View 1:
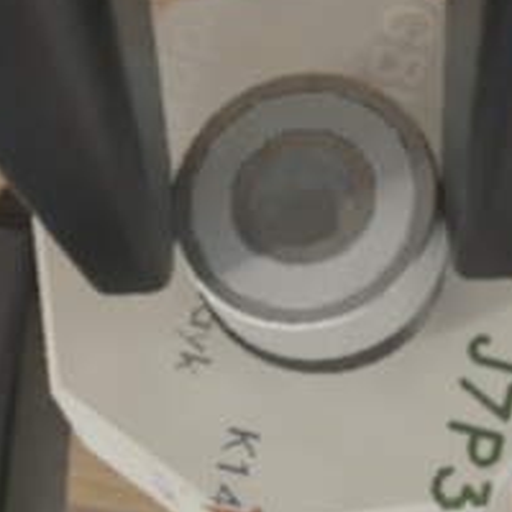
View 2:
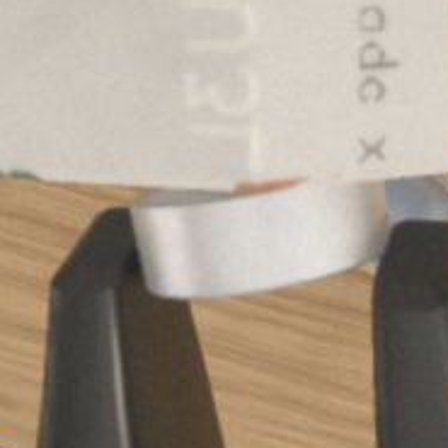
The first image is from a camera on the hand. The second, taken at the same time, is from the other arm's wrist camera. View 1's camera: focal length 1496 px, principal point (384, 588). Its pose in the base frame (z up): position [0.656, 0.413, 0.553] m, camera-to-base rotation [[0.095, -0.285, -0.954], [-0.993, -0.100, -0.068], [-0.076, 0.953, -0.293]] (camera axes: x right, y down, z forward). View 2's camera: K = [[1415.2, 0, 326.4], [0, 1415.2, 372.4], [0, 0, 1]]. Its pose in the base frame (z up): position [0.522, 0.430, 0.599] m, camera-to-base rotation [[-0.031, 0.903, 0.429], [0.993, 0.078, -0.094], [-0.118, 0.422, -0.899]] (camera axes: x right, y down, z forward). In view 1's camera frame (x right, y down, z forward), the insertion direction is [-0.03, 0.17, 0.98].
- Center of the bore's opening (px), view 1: (320, 252)
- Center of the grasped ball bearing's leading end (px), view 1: (320, 235)
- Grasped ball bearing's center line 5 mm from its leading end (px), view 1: (307, 208)
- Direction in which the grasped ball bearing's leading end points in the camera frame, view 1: [0.14, 0.16, 0.98]
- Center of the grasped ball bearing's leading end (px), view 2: (254, 178)
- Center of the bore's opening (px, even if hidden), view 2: (253, 136)
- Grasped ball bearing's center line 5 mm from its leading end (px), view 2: (266, 241)
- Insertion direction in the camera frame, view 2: [-0.01, -0.95, -0.31]
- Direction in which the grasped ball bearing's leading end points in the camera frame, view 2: [-0.18, -0.95, -0.26]
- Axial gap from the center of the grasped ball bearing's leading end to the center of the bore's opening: 3.2 mm
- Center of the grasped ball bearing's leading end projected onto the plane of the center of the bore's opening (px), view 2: (253, 136)
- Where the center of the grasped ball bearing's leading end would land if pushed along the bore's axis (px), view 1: (320, 252)
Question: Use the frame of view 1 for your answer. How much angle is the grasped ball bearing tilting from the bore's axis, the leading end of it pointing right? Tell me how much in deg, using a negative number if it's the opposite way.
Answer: 10
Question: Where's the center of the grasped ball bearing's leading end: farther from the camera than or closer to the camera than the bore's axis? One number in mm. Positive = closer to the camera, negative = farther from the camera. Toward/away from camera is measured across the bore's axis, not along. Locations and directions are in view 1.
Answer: 0.0
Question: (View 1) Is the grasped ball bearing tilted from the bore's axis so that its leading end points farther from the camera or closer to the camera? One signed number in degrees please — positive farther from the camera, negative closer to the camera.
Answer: 0
